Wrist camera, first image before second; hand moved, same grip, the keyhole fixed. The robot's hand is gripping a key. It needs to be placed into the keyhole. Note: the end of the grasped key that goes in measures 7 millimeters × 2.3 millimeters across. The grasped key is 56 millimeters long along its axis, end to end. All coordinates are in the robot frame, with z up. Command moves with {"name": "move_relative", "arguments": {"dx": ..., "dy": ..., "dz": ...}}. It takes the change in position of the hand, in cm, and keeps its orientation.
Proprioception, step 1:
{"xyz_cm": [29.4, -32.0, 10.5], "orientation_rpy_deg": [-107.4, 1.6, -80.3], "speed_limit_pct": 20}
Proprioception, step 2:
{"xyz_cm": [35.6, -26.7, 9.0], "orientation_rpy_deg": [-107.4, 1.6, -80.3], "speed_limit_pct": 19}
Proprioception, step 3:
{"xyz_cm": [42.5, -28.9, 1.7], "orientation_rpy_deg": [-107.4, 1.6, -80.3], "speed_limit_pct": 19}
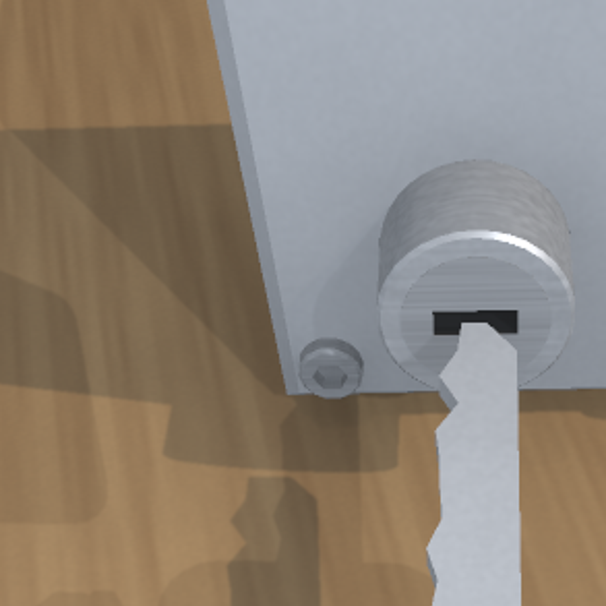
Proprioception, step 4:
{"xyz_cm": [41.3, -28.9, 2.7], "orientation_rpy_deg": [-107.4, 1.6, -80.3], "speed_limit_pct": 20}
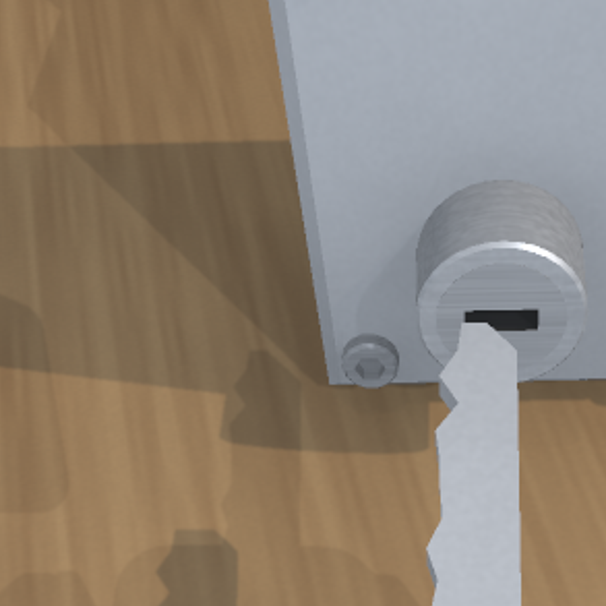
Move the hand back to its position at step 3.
{"name": "move_relative", "arguments": {"dx": 1.2, "dy": 0.0, "dz": -1.0}}
